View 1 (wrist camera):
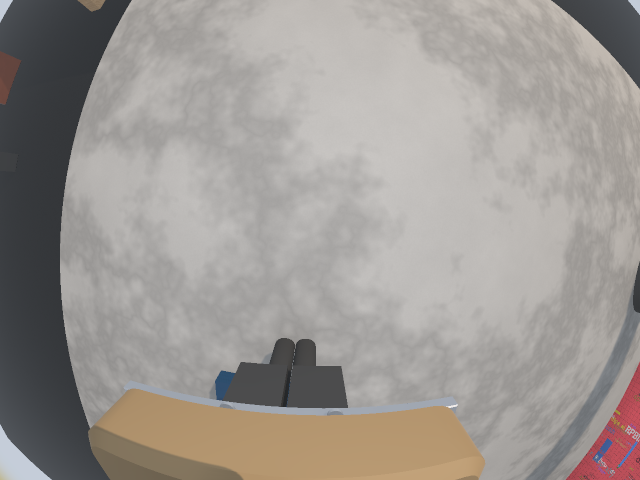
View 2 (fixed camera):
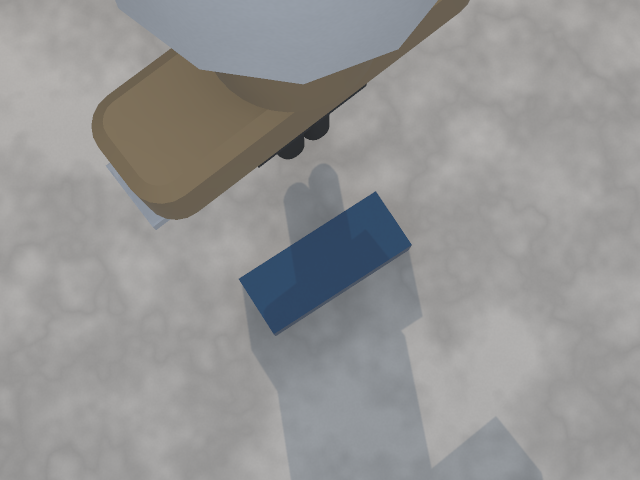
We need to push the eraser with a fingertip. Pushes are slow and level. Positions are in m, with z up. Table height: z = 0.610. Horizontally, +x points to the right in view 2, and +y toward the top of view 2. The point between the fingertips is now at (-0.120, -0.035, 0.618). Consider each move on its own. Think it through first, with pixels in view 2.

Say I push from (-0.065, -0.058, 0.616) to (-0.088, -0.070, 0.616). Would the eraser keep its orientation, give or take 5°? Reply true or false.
Center of mass: (325, 264)
Path: (453, 200) to (390, 232)
The line of the push goes through the center of mass.
That leaves almost no lever to turn it.
Answer: true

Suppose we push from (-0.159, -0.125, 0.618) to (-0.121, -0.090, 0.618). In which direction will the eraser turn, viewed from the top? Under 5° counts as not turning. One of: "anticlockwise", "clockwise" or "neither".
Center of mass: (325, 264)
Path: (189, 387) to (300, 286)
The line of the push goes through the center of mass.
That leaves almost no lever to turn it.
Answer: neither

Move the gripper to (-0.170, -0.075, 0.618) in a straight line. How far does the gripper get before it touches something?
Path of the gripper's tip: (301, 136) to (162, 245)
Height above the table: 0.008 m to 0.008 m
Nothing is in the way.
Answer: All the way

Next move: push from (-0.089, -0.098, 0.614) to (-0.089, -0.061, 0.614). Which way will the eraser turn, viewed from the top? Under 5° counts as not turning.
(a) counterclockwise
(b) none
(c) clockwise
Center of mass: (325, 264)
Path: (390, 311) to (388, 208)
Looking along the push, its line passes 0.023 m right of the center of mass.
Pushing on the right turns it counterclockwise.
Answer: a

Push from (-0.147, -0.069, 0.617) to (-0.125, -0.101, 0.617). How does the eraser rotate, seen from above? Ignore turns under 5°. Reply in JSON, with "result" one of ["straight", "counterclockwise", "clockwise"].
Center of mass: (325, 264)
Path: (226, 230) to (287, 317)
Looking along the push, its line passes 0.022 m right of the center of mass.
Pushing on the right turns it counterclockwise.
Answer: {"result": "counterclockwise"}
